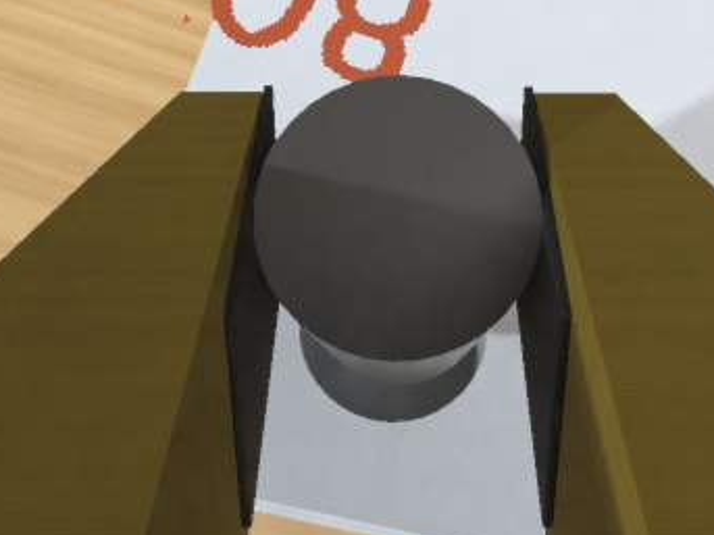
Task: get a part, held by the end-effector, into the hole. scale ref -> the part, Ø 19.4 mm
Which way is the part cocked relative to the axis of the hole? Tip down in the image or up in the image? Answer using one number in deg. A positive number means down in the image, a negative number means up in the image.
-4
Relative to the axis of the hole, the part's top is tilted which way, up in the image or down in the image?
Down
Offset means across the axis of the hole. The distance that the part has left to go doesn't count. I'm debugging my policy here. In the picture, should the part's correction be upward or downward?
Downward
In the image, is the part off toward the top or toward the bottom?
Top
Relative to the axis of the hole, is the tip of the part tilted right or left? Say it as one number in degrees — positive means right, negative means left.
0
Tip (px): (399, 299)
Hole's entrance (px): (393, 327)
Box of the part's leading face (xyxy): [314, 215, 484, 384]
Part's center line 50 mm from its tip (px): (398, 244)
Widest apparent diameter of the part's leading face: 170 px
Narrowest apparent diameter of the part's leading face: 168 px
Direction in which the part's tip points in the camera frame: [-0.01, 0.13, 0.99]
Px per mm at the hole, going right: 8.0
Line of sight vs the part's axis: 5°
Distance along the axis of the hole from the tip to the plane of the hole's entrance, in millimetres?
Can't tell exactly when looking along the axis: probably 3 to 21 mm. A look from the side would settle it.
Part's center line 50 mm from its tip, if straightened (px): (400, 200)
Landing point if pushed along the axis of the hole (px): (399, 320)
